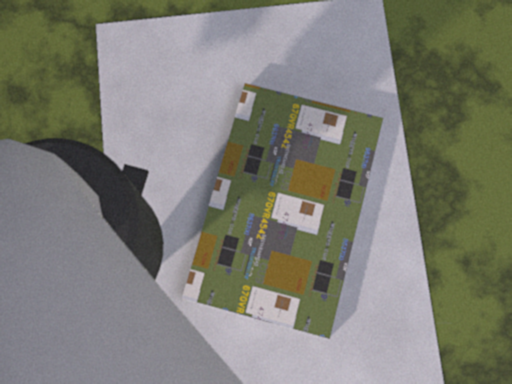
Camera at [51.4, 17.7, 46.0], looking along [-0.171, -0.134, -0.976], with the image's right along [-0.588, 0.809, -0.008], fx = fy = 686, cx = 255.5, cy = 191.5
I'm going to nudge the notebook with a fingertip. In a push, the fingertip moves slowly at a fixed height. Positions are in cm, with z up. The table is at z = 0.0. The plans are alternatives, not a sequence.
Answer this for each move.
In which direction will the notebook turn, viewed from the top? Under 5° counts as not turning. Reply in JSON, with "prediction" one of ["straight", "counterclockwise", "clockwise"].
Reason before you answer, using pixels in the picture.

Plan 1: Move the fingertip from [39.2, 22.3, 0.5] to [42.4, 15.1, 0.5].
Center of mass: [285, 207]
Path: [424, 236] to [309, 211]
Looking along the push, its line passes 0.2 cm right of the center of mass.
That leaves almost no lever to turn it.
Answer: {"prediction": "straight"}

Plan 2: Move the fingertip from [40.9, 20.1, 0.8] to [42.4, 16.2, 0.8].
Center of mass: [285, 207]
Path: [384, 235] to [323, 219]
Looking along the push, its line passes 0.2 cm left of the center of mass.
That leaves almost no lever to turn it.
Answer: {"prediction": "straight"}

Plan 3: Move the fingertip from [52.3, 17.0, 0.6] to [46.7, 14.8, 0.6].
Center of mass: [285, 207]
Path: [244, 350] to [268, 259]
Looking along the push, its line passes 0.1 cm left of the center of mass.
That leaves almost no lever to turn it.
Answer: {"prediction": "straight"}

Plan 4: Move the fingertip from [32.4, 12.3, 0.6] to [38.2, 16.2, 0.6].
Center of mass: [285, 207]
Path: [358, 75] to [358, 170]
Looking along the push, its line passes 4.9 cm left of the center of mass.
Pushing on the left turns it clockwise.
Answer: {"prediction": "clockwise"}

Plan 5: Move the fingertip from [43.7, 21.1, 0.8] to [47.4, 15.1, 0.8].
Center of mass: [285, 207]
Path: [372, 279] to [265, 270]
Looking along the push, its line passes 4.4 cm left of the center of mass.
Pushing on the left turns it clockwise.
Answer: {"prediction": "clockwise"}

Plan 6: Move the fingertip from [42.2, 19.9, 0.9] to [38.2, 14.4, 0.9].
Center of mass: [285, 207]
Path: [371, 250] to [336, 155]
Looking along the push, its line passes 4.4 cm right of the center of mass.
Pushing on the right turns it counterclockwise.
Answer: {"prediction": "counterclockwise"}

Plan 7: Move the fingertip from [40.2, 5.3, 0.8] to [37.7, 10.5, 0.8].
Center of mass: [285, 207]
Path: [211, 104] to [293, 118]
Looking along the push, its line passes 6.2 cm left of the center of mass.
Pushing on the left turns it clockwise.
Answer: {"prediction": "clockwise"}

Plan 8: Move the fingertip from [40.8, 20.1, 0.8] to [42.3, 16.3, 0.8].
Center of mass: [285, 207]
Path: [384, 235] to [325, 219]
Looking along the push, its line passes 0.1 cm left of the center of mass.
That leaves almost no lever to turn it.
Answer: {"prediction": "straight"}
